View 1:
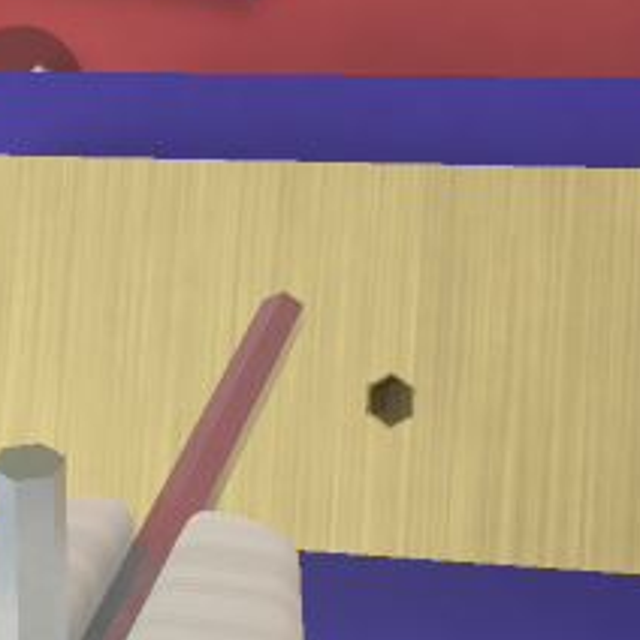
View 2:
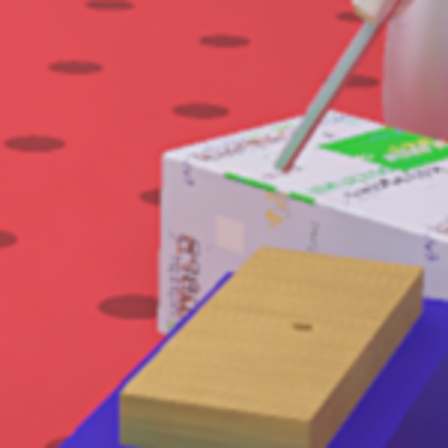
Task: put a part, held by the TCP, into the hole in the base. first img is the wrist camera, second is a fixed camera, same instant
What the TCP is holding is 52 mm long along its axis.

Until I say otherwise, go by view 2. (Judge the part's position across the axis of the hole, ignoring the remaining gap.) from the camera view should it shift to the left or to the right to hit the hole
to the right
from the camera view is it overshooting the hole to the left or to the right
to the left
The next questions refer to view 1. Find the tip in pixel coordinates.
(283, 311)
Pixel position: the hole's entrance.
(390, 401)
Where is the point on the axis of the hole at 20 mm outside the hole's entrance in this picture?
(297, 396)
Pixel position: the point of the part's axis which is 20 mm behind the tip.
(207, 462)
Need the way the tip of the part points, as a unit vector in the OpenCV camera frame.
[0.11, -0.41, 0.90]
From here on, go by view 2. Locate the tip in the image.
(279, 169)
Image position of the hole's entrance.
(303, 326)
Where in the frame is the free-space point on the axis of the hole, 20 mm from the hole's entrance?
(308, 213)
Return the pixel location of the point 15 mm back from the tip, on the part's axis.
(328, 95)
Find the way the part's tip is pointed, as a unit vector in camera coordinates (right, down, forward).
[-0.52, 0.81, 0.27]
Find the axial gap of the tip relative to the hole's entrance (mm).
26.6
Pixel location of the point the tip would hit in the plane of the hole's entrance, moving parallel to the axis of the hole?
(273, 319)
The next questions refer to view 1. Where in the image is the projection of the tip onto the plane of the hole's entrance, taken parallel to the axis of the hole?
(408, 331)
